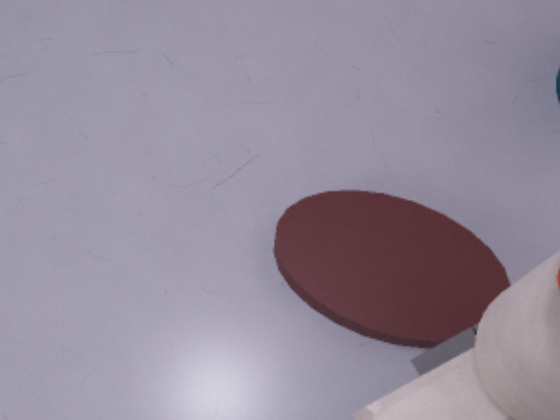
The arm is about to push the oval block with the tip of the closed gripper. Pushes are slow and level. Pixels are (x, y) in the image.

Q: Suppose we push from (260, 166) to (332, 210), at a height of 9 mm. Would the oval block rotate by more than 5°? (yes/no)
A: no
